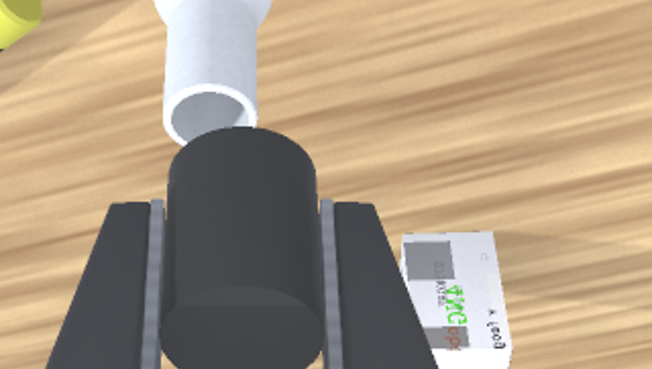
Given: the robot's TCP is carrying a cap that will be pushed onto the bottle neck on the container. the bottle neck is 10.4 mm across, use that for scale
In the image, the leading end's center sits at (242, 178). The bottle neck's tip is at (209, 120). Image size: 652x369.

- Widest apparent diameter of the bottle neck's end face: 95 px
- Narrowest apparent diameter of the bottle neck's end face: 68 px
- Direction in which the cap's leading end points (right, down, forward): [0.00, -0.73, 0.68]
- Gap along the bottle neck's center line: 12 mm
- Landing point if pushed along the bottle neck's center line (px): (242, 97)

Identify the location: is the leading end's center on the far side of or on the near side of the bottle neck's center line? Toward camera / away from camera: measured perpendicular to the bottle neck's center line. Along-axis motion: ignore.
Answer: Near side

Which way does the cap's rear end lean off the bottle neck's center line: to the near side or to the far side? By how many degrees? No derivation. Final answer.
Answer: Near side, 1°

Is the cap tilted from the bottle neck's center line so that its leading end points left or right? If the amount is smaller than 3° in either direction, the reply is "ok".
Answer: ok
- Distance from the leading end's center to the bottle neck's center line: 5 mm
